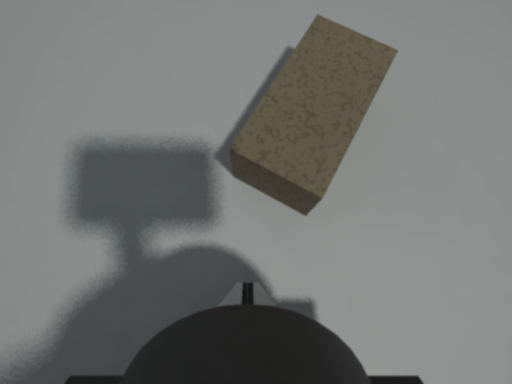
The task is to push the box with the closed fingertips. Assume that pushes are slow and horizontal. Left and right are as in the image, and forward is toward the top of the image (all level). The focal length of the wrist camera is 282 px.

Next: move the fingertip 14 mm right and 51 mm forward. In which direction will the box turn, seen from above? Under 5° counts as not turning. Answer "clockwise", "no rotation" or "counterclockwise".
no rotation

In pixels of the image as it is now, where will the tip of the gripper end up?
(279, 181)

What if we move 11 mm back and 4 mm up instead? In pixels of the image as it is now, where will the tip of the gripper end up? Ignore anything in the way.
(247, 328)

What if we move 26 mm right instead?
(309, 297)

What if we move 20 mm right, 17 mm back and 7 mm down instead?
(294, 340)
